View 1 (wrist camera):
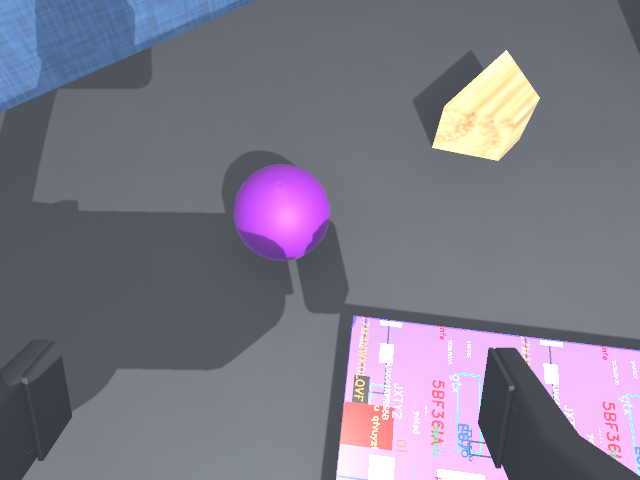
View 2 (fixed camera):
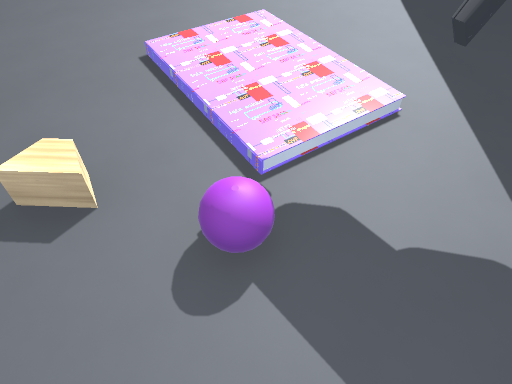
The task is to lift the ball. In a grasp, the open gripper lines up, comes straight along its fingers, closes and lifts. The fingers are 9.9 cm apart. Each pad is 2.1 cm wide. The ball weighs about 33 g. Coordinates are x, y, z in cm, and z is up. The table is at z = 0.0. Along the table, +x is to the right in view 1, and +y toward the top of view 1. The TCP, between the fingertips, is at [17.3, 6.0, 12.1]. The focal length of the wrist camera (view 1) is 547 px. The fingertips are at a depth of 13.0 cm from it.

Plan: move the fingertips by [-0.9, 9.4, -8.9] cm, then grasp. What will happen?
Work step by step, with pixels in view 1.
Open fingertips: [169, 229] and [382, 232]
Their height above the table: 3.2 cm
Way in: clear.
The fingers overlap it by 0.6 cm from their tips.
They meet a corner or a slope.
That's too steep for friction to hold.
Answer: It slips out of the fingers as they lift.
